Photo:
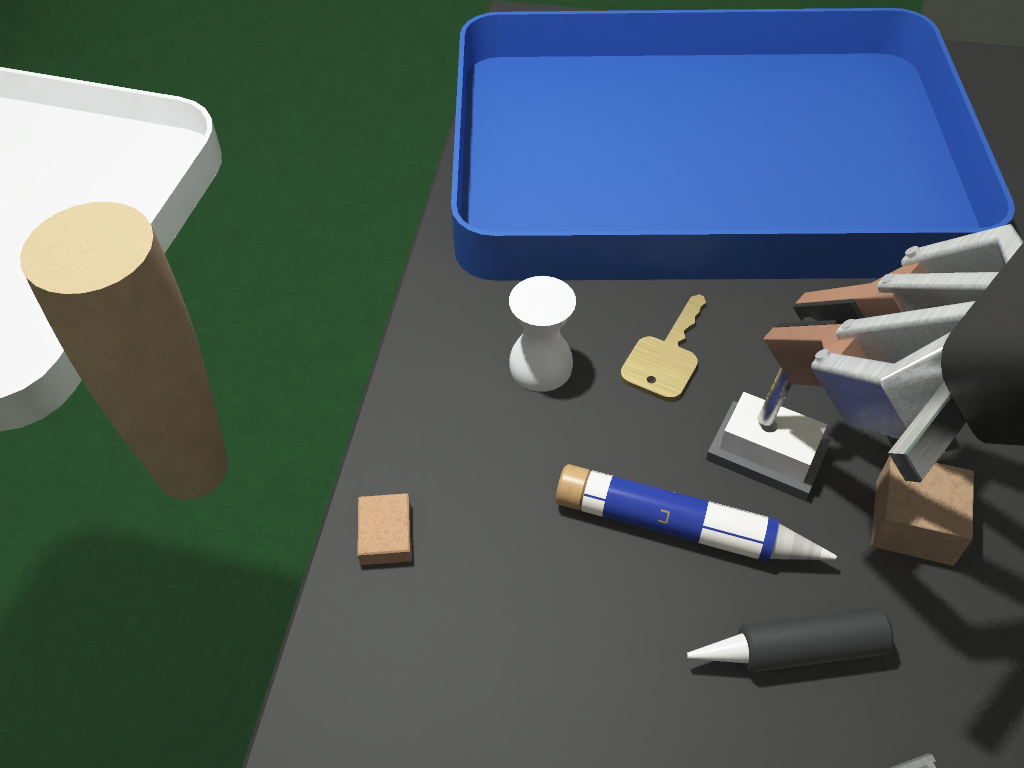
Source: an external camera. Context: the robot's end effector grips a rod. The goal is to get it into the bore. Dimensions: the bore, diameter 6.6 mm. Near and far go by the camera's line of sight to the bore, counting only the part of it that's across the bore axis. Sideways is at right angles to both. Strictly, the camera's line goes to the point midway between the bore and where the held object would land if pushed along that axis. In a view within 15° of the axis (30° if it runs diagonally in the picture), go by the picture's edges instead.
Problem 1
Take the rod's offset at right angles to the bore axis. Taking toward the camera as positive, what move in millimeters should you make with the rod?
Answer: 1 mm
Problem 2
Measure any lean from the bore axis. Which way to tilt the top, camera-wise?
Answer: Toward the camera.
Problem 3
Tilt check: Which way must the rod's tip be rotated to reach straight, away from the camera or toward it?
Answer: The tip must be rotated 12° away from the camera.
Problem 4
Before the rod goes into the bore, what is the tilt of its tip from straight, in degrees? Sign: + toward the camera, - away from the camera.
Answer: +12°
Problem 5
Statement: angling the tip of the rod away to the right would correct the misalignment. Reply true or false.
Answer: true
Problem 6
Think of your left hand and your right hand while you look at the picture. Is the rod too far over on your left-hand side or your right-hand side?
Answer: It's too far over on the left-hand side.
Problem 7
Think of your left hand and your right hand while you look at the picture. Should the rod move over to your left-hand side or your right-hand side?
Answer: It should move over to the right-hand side.
